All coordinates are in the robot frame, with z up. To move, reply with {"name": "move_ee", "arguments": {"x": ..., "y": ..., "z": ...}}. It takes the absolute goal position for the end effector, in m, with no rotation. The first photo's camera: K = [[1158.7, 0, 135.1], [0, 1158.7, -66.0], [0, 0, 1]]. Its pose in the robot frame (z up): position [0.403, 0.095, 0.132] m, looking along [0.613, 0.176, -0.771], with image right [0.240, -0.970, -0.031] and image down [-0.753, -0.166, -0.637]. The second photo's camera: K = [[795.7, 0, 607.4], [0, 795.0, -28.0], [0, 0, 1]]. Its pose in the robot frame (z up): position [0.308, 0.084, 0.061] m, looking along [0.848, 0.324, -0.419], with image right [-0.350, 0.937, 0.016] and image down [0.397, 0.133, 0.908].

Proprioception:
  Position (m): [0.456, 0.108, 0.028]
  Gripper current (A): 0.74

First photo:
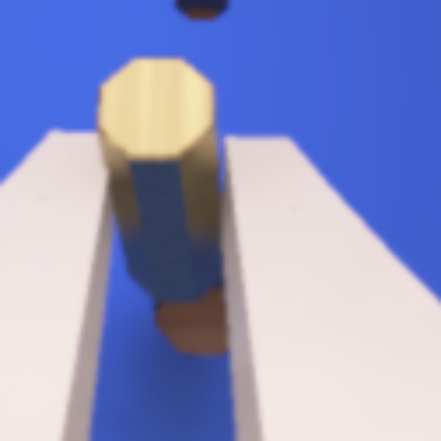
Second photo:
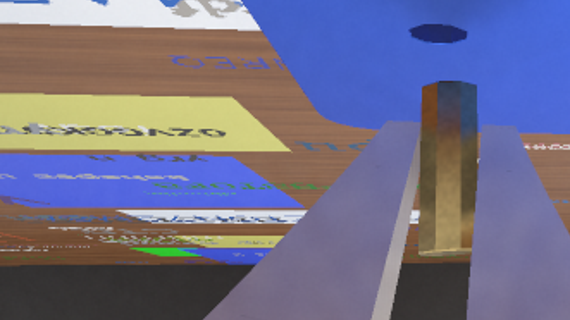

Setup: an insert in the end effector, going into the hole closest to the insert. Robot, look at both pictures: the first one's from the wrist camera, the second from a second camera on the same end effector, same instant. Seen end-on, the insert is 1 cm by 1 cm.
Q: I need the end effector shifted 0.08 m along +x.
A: {"name": "move_ee", "arguments": {"x": 0.536, "y": 0.108, "z": 0.028}}
